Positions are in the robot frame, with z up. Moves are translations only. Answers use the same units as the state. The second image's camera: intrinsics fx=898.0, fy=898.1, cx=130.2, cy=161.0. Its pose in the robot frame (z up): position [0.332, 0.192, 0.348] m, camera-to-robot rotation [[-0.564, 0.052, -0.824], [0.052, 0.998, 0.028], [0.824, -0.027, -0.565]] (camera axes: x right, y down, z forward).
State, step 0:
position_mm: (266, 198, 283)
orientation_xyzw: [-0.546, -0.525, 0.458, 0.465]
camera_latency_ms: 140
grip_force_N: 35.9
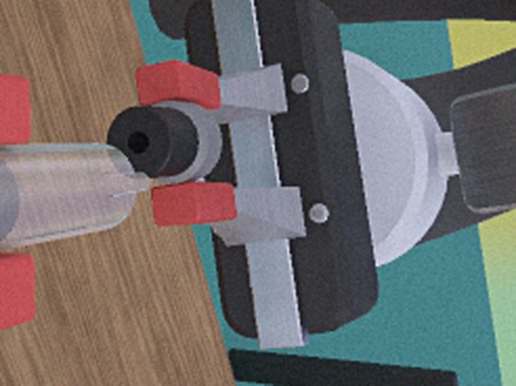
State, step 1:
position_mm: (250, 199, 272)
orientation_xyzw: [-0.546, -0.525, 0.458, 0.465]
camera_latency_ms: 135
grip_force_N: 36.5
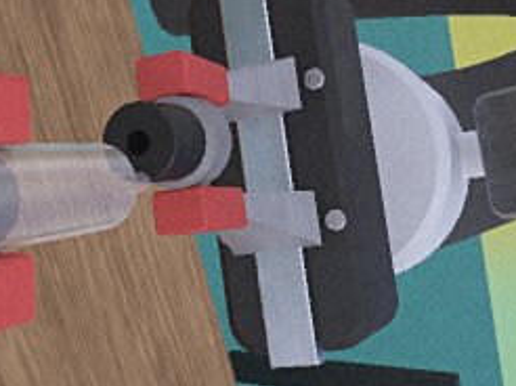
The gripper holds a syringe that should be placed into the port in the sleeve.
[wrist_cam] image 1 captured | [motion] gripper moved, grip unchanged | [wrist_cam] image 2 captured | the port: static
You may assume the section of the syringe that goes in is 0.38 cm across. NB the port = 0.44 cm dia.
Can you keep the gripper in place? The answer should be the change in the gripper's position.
(0, 0, 0)
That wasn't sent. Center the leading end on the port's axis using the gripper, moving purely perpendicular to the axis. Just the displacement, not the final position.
(0, -7, -1)
